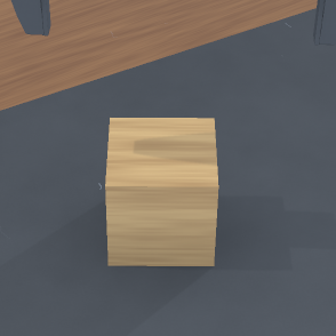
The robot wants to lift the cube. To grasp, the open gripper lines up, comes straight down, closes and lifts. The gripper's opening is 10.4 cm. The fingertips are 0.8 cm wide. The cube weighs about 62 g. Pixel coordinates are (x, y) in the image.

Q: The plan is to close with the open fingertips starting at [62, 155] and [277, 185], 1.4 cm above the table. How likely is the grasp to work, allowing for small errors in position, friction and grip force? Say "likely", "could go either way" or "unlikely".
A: could go either way
